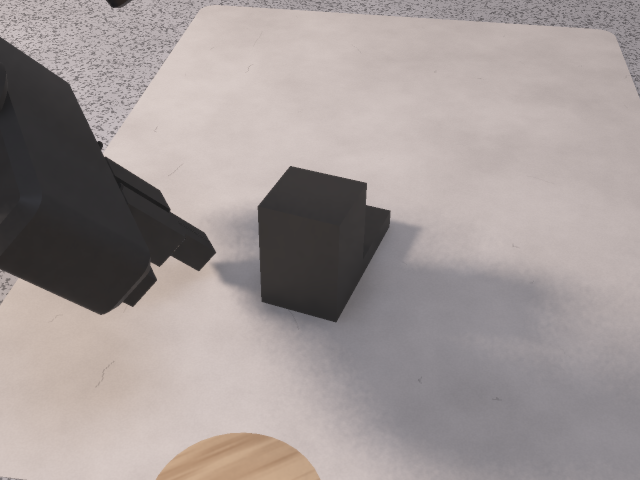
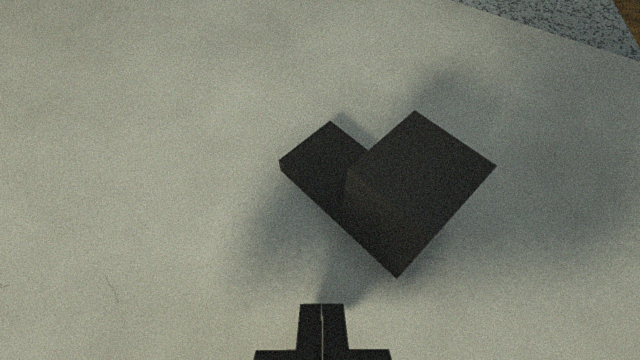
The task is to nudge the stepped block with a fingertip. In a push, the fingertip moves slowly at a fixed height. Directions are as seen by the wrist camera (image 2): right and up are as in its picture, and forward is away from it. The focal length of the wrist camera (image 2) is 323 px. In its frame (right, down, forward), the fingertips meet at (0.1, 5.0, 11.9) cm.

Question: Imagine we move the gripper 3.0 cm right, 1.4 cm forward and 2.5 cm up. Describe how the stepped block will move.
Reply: It slides, and turns counterclockwise by about 20° (seen from above).

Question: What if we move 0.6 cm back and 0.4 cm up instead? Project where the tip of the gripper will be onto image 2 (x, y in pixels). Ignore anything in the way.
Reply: (322, 314)
